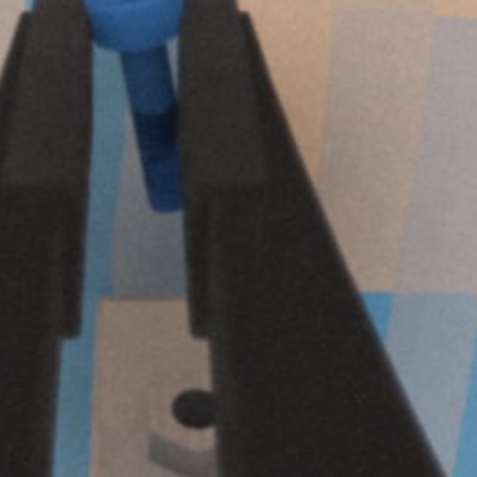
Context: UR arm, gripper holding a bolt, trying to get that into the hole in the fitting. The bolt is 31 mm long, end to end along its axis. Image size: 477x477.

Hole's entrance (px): [197, 408]
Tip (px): [171, 200]
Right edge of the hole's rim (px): [223, 409]
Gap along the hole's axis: 28.5 mm
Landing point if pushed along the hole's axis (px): [169, 377]
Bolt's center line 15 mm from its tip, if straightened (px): [173, 97]

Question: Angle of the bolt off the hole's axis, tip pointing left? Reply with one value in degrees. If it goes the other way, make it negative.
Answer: -10

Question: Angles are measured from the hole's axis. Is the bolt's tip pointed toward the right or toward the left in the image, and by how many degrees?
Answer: Toward the right, 10°

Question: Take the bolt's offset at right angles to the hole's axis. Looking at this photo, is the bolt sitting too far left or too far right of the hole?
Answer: It's sitting too far left.

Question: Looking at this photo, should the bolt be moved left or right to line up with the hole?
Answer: It should be moved right.

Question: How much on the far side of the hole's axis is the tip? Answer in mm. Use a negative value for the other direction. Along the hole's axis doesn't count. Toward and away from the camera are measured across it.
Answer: 5.3

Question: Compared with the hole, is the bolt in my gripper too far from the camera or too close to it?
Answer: It's too far from the camera.
